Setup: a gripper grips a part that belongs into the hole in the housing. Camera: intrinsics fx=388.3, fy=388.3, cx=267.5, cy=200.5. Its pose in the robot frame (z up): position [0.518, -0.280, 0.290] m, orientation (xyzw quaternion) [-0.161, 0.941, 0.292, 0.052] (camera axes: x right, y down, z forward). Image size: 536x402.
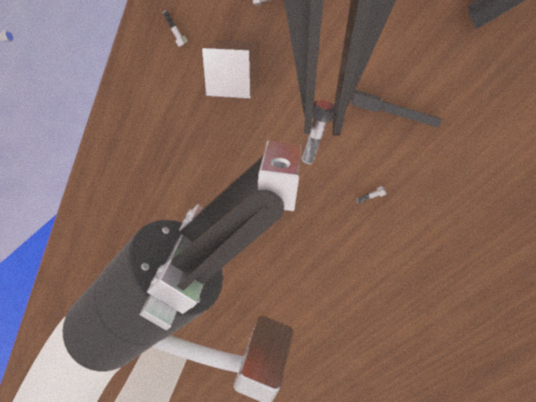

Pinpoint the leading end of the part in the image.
x=307, y=160
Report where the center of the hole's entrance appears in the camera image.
x=280, y=163
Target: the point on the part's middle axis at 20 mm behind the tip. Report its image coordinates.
x=318, y=125
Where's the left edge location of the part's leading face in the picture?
x=301, y=159
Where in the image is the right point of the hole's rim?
x=287, y=163
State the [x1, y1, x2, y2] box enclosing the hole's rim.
[273, 159, 287, 166]
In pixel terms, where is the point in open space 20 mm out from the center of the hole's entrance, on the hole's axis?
x=284, y=125
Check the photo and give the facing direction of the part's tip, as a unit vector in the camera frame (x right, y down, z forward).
[-0.19, 0.74, 0.64]
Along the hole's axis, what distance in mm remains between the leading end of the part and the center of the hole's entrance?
3.2 mm
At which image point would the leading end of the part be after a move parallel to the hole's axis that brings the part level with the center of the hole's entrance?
x=306, y=166
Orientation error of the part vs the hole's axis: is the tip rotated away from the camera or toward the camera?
away
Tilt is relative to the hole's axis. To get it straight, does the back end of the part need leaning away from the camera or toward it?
Away from the camera
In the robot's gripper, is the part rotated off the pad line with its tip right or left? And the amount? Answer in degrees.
11 degrees left
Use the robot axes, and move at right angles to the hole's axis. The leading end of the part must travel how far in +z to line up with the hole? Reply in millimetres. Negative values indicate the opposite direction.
1.1
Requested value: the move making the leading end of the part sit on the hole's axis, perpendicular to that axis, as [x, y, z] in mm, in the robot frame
[12.8, 2.6, 1.1]
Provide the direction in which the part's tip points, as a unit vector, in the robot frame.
[-0.06, 0.99, -0.10]
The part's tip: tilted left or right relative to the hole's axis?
left
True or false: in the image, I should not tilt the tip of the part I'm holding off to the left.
True
